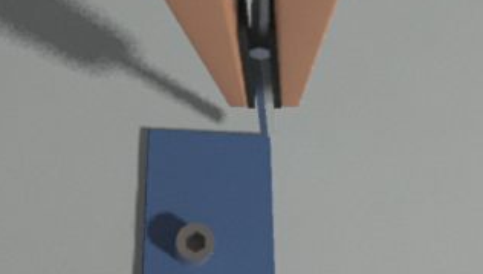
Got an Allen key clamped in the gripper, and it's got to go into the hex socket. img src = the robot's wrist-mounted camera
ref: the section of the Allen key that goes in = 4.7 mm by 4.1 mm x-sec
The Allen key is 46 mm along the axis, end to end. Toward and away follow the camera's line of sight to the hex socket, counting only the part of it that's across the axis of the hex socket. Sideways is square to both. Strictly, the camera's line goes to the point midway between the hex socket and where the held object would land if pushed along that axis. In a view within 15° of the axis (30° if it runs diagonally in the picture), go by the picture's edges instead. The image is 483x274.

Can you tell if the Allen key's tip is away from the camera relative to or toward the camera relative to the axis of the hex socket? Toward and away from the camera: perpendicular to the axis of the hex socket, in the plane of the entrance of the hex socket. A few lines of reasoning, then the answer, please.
Bottom at [268, 129], hex socket at [195, 241]
Gap along the axis ≈ 2.0 mm
Pushed straight in, it lands at [267, 132]
Its miss has a component of 129.2 px away from the camera
Scale that way ≈ 3.83 px/mm
Offset = 129.2 / 3.83 = 33.7 mm
Final answer: away

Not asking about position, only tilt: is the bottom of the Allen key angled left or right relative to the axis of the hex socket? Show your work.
Bottom at [268, 129]
30 mm back along its center line: [263, 75]
If it were straight, that would be at [295, 75]
The difference has a component of 28.8 px left
At about 4.58 px/mm, that's 28.8 / 4.58 = 6.3 mm
Its upper end leans asin(6.3 / 30) = 12° that way, so its bottom points right
Final answer: right

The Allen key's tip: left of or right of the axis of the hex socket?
right

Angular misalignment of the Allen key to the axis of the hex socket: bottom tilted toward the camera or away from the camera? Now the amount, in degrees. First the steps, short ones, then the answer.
Bottom at [268, 129]
30 mm back along its center line: [263, 75]
If it were straight, that would be at [295, 75]
The difference has a component of 11.5 px toward the camera
At about 3.97 px/mm, that's 11.5 / 3.97 = 2.9 mm
Its upper end leans asin(2.9 / 30) = 6° that way, so its bottom points away from the camera
Final answer: away, 6°
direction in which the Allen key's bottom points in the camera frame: [0.00, 0.42, 0.91]
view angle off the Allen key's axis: 23°
